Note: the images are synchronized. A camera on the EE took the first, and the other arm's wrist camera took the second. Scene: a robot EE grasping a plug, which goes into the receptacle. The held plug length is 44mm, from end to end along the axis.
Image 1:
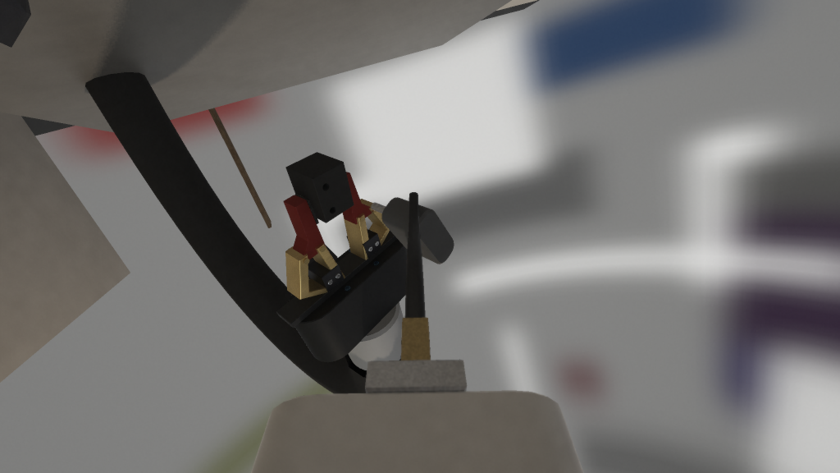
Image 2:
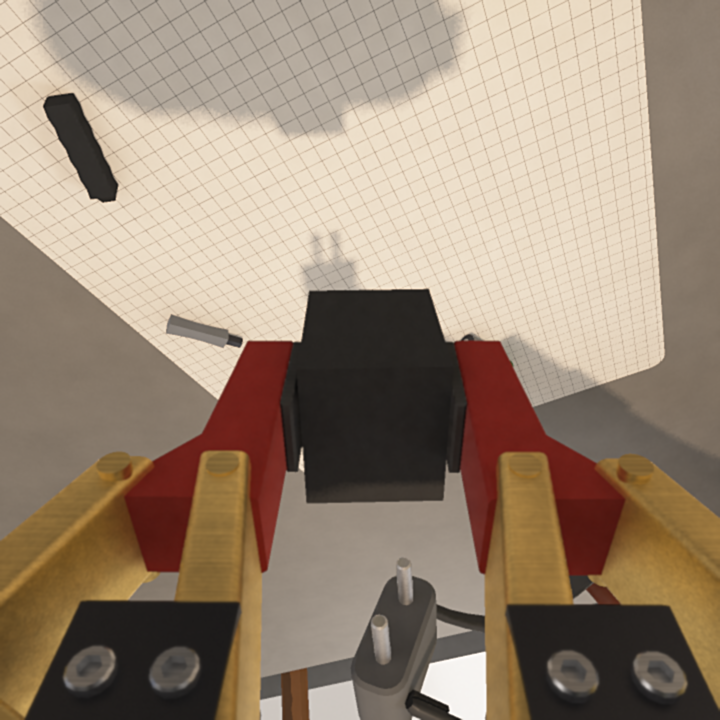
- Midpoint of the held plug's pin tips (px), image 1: [381, 215]
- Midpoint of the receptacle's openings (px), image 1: [329, 199]
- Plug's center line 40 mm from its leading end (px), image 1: [431, 236]
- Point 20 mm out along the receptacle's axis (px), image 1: [348, 208]
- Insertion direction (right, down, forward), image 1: [-0.77, -0.36, 0.53]
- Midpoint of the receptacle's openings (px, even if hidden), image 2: [397, 452]
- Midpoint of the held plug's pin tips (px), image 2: [391, 590]
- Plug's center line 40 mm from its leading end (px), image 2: [398, 668]
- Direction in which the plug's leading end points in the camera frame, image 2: [-0.08, -0.81, -0.58]
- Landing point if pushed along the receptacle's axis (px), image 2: [395, 434]
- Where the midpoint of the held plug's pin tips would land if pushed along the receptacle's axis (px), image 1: [327, 190]
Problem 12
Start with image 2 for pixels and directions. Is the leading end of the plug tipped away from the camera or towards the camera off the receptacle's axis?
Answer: Towards
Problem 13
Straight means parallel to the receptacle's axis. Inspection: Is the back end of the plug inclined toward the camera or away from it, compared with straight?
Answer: The back end is inclined 6° away from the camera.
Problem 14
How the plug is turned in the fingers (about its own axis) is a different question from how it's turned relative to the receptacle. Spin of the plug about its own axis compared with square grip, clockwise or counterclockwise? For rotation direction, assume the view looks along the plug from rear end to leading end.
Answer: Counterclockwise
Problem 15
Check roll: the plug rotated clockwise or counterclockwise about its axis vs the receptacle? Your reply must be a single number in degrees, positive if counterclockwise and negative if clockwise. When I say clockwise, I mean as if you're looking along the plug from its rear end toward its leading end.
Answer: 24
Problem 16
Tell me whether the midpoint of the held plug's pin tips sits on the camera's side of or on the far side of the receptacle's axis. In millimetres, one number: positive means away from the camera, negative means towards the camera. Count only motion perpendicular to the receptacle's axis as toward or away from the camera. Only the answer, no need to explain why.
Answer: 6.8
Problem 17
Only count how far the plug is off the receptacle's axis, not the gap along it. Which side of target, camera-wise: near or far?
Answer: Far.
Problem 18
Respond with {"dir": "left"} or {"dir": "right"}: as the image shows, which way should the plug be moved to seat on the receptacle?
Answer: {"dir": "right"}
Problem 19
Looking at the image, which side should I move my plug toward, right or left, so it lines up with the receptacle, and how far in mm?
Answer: Right, 0.7 mm
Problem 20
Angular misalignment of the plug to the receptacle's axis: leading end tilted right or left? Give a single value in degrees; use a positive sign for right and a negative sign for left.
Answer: -4
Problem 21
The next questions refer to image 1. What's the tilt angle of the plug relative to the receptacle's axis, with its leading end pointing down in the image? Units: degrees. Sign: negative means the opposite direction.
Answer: 1
